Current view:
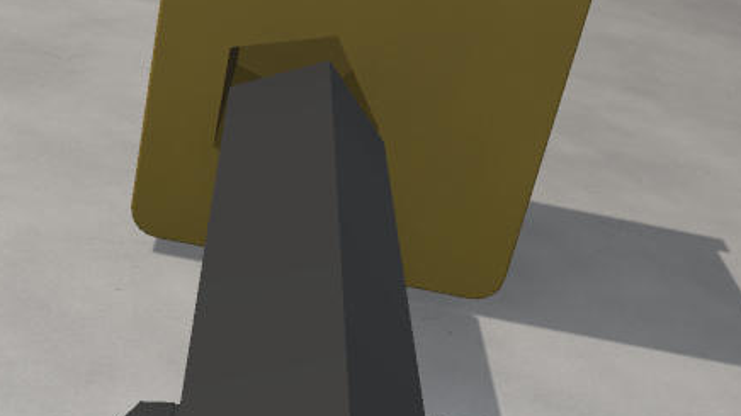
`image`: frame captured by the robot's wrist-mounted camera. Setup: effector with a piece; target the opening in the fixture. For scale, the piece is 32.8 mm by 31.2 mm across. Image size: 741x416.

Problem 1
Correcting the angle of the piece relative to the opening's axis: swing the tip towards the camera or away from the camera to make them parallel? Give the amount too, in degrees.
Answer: 1.1° away

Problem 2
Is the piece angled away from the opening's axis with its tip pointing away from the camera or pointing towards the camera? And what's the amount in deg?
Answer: 1.1° towards

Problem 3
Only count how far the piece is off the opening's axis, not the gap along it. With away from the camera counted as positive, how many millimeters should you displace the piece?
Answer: -4.5 mm

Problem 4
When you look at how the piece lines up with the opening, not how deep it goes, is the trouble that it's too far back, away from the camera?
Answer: Yes

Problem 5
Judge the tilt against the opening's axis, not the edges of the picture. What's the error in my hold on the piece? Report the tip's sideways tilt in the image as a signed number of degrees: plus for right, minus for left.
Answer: -2.2°

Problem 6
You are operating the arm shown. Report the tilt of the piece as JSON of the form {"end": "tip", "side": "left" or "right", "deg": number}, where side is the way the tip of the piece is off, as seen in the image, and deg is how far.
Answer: {"end": "tip", "side": "left", "deg": 2.2}

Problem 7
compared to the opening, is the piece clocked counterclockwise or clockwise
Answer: counterclockwise

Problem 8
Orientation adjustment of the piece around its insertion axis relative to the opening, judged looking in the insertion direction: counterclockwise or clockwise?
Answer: clockwise

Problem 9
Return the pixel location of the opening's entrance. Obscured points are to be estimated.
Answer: (292, 112)

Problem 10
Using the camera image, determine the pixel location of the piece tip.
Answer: (298, 136)

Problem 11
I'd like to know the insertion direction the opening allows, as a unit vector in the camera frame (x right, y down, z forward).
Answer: [0.04, -0.48, 0.87]

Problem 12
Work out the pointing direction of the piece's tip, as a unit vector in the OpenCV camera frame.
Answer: [0.00, -0.51, 0.86]

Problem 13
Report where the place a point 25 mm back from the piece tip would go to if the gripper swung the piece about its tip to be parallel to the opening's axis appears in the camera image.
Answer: (293, 182)

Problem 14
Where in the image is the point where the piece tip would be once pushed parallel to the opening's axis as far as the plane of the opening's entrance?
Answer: (298, 135)
